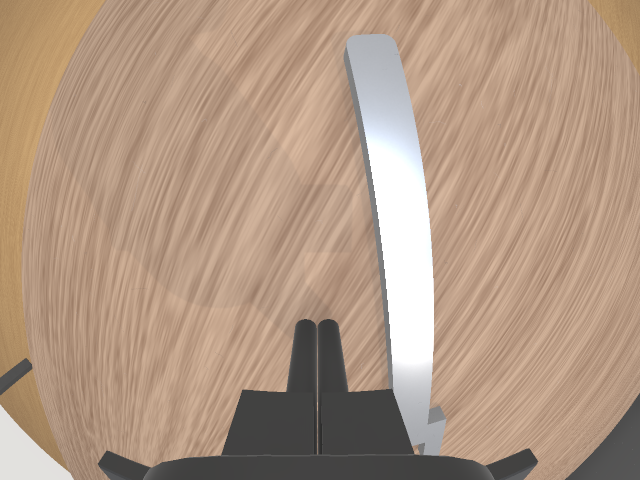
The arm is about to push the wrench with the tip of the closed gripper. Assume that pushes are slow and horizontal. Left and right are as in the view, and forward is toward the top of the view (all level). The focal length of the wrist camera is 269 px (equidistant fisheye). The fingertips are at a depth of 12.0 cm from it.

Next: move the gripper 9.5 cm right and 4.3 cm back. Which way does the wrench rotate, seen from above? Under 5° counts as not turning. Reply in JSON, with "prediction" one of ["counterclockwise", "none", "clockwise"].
{"prediction": "counterclockwise"}

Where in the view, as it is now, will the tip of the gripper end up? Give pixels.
[472, 383]

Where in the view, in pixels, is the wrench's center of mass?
[409, 339]

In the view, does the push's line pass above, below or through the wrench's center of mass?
Below it
